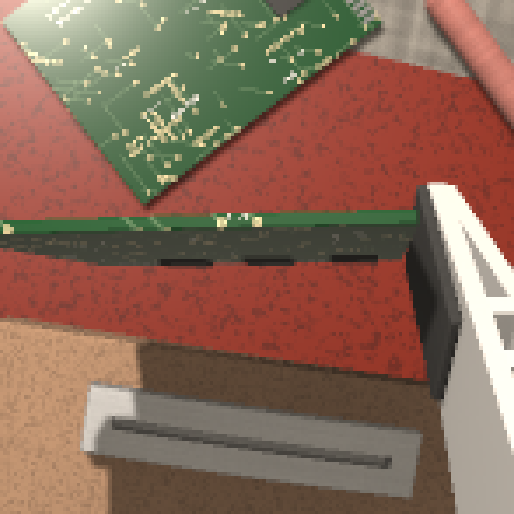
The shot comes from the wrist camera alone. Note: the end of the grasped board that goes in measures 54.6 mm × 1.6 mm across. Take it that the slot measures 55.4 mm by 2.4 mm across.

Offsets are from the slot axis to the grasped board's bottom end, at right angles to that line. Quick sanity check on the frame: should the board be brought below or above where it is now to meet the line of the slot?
Below

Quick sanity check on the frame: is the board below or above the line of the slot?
Above

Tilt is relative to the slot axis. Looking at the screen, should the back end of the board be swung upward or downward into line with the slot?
downward

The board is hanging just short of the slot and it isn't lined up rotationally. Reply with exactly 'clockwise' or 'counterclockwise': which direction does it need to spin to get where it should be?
clockwise

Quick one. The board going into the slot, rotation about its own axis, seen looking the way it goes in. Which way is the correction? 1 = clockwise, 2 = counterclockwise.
1

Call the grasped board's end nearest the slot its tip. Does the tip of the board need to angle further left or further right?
Further left

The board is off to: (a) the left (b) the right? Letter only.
a
